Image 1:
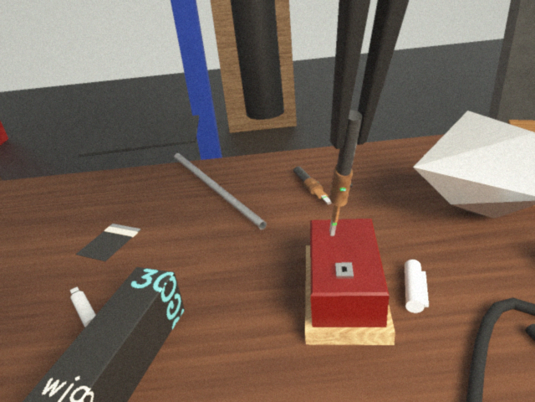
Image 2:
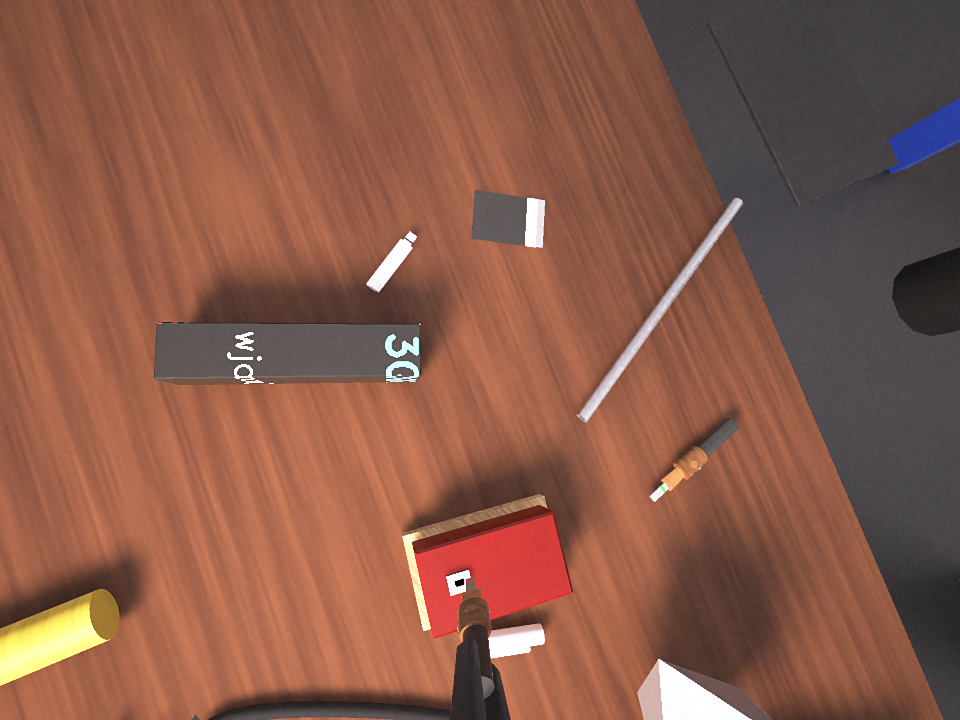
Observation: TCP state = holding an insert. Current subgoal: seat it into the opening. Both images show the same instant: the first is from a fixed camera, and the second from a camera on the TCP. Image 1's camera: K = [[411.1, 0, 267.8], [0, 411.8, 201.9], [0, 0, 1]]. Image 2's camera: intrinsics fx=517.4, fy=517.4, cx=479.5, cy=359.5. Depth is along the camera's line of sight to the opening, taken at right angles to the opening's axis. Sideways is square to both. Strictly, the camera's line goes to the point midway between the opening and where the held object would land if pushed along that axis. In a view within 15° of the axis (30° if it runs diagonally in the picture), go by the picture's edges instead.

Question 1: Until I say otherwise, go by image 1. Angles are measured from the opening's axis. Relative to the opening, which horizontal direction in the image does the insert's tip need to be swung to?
Right

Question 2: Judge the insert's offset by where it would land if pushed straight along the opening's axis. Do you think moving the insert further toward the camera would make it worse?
No

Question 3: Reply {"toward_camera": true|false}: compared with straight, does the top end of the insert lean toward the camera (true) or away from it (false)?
{"toward_camera": true}

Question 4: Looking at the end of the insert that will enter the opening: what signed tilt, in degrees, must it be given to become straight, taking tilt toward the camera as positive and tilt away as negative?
9°

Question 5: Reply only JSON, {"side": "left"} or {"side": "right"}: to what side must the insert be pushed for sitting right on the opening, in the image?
{"side": "right"}

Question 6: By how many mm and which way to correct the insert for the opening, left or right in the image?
6 mm right

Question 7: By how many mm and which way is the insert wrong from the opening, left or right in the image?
6 mm left
